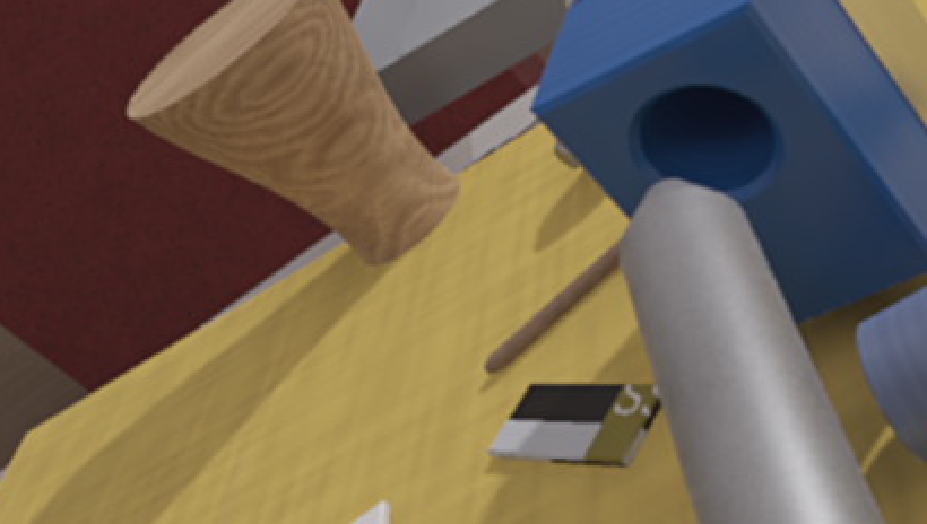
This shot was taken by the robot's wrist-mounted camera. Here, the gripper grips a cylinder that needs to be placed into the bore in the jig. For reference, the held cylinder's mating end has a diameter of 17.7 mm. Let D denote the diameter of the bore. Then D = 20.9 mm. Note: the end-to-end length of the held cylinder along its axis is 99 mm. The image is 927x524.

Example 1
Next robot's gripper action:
Swing the cylinder's tail end 19° left and 10° to the far side, pivoting on its tip. Move the cylinder 4 mm right and 4 mm to the far side. Then push it straight in.
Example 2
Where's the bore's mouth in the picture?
[706, 146]
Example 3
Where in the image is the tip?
[668, 200]
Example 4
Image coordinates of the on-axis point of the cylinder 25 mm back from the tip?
[710, 313]
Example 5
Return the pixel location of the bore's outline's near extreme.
[717, 93]
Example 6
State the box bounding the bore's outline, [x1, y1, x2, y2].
[637, 91, 774, 198]
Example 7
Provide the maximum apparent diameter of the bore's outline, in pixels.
138 px
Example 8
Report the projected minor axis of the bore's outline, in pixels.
106 px
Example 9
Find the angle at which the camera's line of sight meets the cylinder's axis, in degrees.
37°
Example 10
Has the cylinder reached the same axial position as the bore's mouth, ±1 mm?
no
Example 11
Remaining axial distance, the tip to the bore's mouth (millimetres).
18 mm
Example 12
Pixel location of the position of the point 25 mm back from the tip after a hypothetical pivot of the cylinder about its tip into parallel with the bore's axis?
[639, 333]
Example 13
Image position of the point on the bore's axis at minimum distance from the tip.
[691, 224]
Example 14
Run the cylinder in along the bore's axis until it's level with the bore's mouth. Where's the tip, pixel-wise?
[685, 123]
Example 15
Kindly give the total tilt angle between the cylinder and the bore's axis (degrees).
21°
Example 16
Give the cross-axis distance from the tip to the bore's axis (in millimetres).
5 mm
